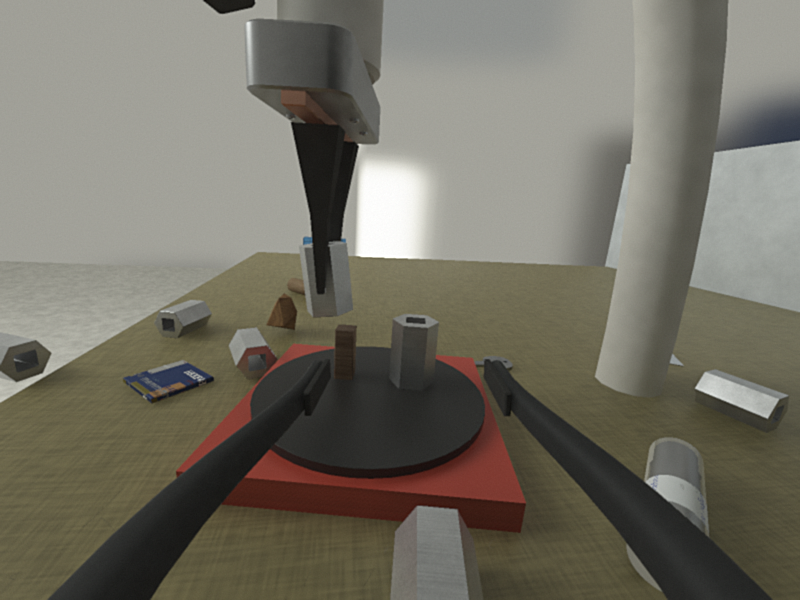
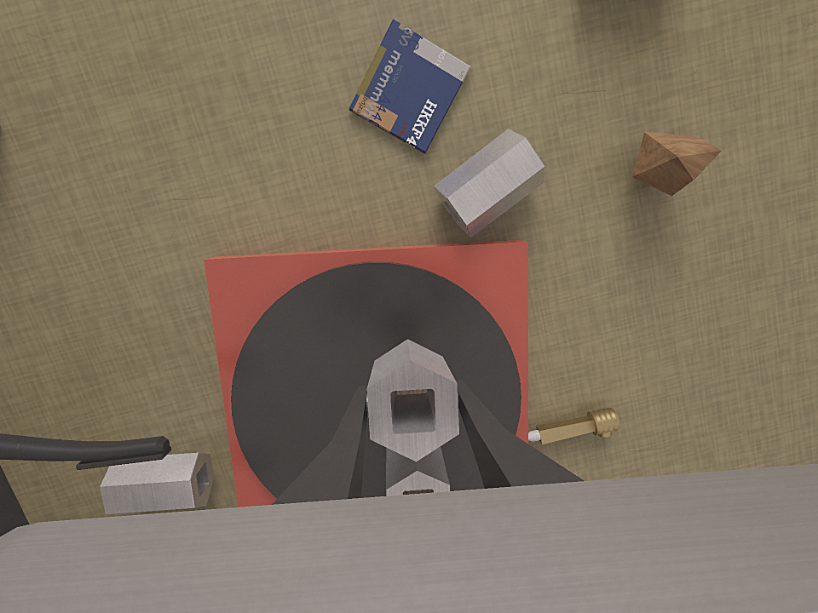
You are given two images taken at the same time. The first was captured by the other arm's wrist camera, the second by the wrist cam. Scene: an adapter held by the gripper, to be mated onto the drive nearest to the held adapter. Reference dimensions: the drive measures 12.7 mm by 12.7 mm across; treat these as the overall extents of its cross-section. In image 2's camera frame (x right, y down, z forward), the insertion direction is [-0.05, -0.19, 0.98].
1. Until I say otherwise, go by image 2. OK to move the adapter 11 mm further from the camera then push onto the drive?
No. Swing the adapter's back end 7 degrees further from the camera, pivoting on its leading end. Then make that move, and push it straight on.
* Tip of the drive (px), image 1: (346, 327)
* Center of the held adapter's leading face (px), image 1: (330, 310)
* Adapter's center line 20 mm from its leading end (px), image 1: (327, 281)
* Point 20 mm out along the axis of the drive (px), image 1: (346, 299)
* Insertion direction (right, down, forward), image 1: [-0.06, 0.97, 0.25]
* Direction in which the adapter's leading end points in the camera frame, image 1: [0.06, 0.96, 0.26]
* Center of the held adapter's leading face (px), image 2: (409, 377)
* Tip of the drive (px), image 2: (412, 392)
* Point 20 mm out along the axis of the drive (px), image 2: (415, 412)
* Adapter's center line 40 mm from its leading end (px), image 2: (413, 407)
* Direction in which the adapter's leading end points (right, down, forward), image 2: [-0.02, -0.07, 1.00]
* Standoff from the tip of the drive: 11 mm
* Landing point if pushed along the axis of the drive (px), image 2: (408, 368)
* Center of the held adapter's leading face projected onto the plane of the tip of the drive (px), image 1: (330, 327)
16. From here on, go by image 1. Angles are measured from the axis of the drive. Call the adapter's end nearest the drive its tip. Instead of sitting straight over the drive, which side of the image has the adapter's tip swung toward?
Right
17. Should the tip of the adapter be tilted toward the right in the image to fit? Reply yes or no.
no
